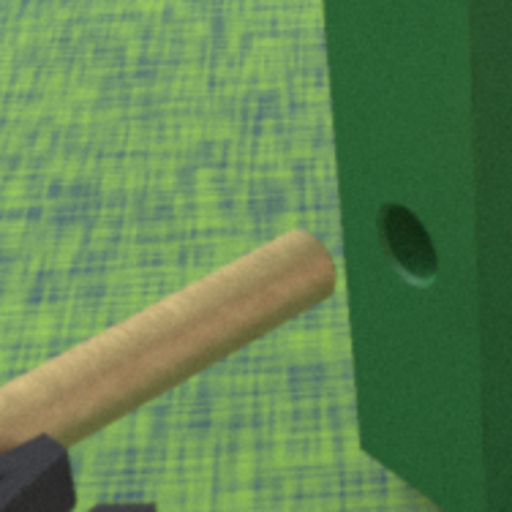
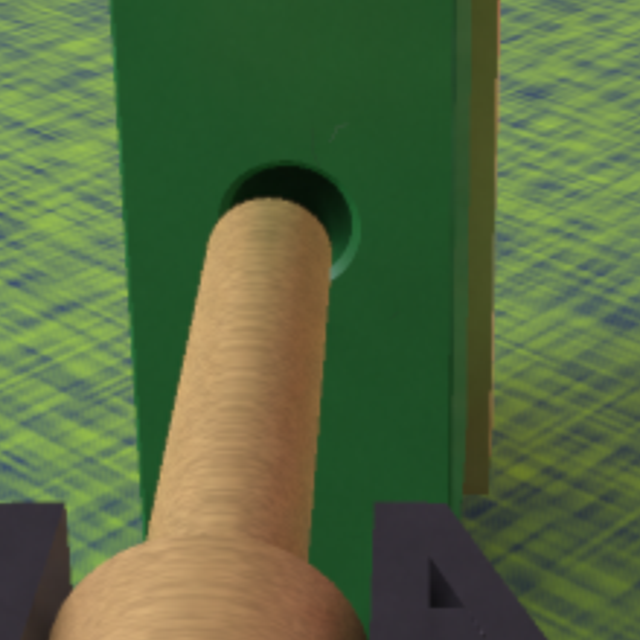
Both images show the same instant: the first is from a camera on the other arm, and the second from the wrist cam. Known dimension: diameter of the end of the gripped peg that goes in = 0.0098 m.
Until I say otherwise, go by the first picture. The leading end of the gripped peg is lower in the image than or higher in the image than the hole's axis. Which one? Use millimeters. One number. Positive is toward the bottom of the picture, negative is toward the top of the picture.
-3.6
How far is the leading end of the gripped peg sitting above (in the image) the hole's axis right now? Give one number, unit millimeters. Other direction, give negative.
+3.6
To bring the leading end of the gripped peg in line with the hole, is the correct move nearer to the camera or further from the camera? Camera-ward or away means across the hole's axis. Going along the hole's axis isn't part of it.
further
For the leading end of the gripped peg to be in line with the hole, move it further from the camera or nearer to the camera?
further
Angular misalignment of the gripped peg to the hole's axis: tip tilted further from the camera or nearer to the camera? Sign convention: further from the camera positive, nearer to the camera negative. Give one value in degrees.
+3.3
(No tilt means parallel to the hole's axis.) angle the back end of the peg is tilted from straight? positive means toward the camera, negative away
+3.3°
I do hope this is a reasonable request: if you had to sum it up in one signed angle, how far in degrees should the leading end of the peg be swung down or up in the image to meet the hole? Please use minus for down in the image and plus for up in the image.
-1.7°
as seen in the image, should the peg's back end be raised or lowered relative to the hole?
it should be raised.
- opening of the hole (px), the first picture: [406, 245]
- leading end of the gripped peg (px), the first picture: [314, 261]
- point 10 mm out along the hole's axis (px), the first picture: [348, 275]
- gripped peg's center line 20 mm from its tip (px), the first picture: [190, 330]
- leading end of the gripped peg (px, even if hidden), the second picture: [270, 250]
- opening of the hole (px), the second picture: [288, 226]
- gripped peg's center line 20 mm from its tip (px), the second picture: [253, 370]
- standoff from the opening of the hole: 15.5 mm
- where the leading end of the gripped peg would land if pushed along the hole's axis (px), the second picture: [292, 172]
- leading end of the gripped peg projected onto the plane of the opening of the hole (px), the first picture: [406, 214]
